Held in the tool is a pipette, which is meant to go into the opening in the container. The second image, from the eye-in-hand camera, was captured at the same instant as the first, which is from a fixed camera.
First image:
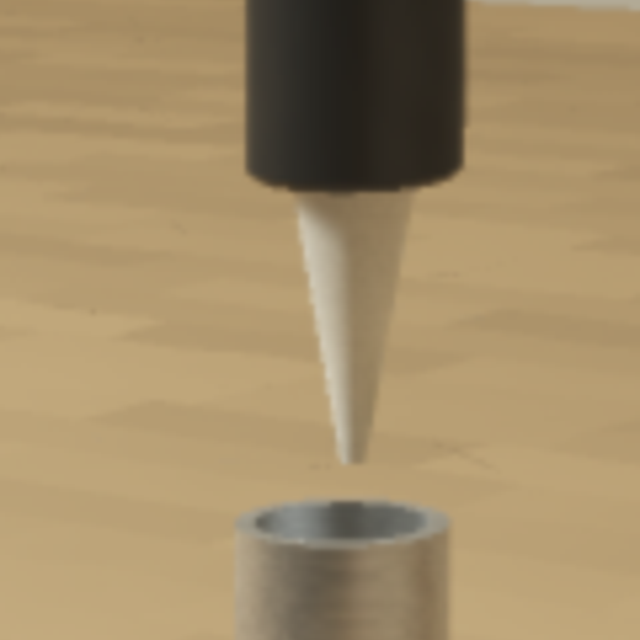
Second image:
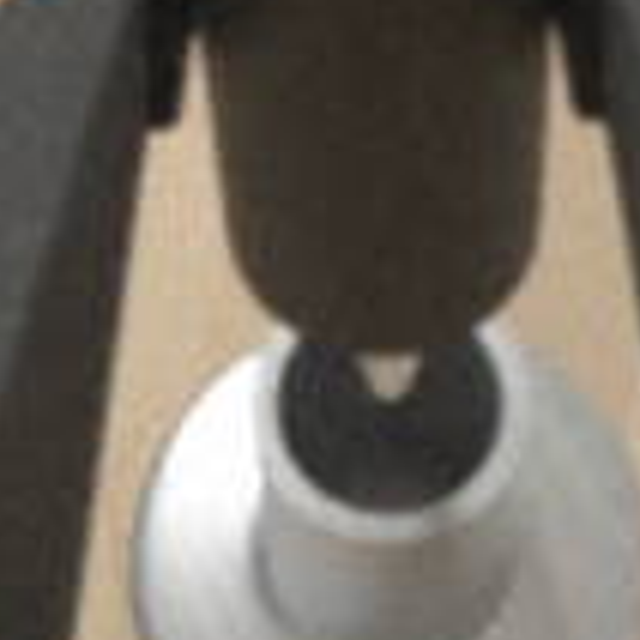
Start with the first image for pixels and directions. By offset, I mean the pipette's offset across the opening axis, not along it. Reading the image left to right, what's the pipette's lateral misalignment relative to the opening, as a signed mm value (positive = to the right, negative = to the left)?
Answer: +1.1 mm
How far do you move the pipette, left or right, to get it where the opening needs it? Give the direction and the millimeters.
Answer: 1.1 mm left
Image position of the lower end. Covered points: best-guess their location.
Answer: (353, 461)
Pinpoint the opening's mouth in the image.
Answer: (341, 521)
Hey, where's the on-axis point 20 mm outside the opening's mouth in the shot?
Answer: (342, 319)
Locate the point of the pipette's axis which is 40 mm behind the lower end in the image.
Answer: (354, 47)
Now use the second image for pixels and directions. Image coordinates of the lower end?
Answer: (390, 383)
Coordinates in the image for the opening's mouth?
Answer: (389, 402)
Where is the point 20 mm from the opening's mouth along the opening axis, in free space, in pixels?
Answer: (386, 286)
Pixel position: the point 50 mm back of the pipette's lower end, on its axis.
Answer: (376, 43)
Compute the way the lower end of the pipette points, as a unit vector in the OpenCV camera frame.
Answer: [0.02, 0.63, 0.78]
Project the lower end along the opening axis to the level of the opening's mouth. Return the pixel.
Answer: (390, 416)
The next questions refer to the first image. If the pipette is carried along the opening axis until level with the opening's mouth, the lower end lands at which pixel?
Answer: (353, 522)
